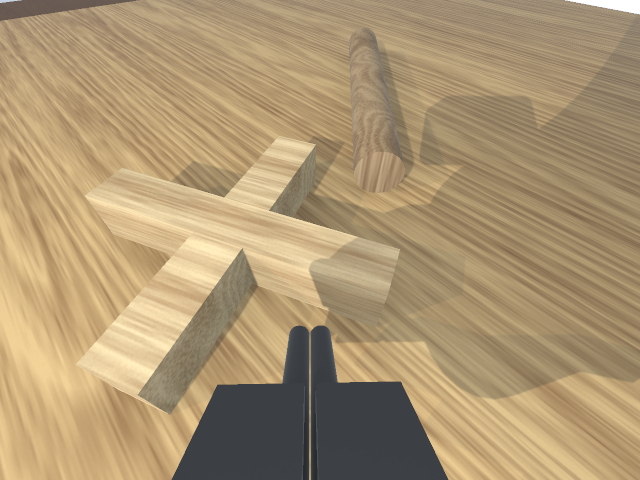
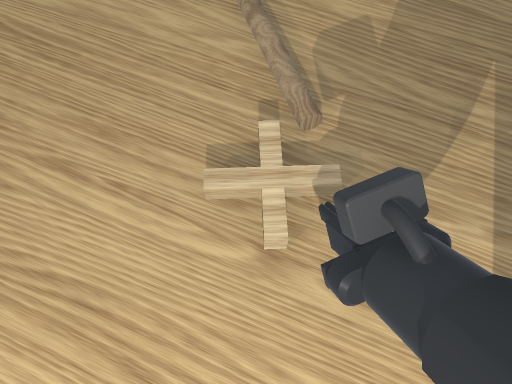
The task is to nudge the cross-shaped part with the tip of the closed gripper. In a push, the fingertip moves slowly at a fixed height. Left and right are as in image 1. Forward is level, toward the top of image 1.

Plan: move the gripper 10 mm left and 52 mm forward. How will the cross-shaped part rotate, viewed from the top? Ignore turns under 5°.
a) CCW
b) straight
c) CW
a

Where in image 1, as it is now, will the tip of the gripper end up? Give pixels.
(288, 231)
